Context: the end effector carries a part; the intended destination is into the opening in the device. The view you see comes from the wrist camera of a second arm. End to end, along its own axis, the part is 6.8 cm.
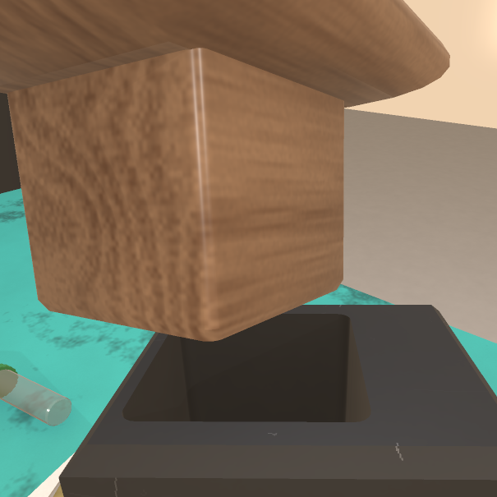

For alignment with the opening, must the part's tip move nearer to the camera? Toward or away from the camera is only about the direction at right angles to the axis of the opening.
No
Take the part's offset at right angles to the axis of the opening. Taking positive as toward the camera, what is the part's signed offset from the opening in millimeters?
+2.3 mm
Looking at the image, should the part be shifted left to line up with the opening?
No
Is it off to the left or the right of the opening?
left
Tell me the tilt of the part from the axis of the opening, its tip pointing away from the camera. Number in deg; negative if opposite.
-10
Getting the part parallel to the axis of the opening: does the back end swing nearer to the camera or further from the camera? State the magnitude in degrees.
10° nearer
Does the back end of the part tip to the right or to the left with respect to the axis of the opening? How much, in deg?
1° right
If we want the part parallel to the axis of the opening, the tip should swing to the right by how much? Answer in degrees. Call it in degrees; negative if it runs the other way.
+1
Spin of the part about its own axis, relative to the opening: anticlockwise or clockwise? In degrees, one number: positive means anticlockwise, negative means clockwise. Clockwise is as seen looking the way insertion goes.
-30
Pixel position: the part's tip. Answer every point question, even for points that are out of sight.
(202, 298)
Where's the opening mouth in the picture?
(256, 356)
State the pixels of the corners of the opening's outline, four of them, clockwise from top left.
(180, 313), (349, 313), (373, 422), (115, 421)
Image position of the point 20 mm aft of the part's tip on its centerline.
(192, 141)
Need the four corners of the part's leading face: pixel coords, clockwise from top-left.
(43, 309), (197, 274), (340, 288), (212, 343)
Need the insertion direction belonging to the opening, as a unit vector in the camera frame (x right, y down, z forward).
[0.01, 0.93, 0.38]
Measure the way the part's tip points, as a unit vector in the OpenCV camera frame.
[0.02, 0.98, 0.22]
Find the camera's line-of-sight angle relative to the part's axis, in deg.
77
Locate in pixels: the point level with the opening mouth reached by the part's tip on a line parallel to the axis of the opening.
(209, 368)
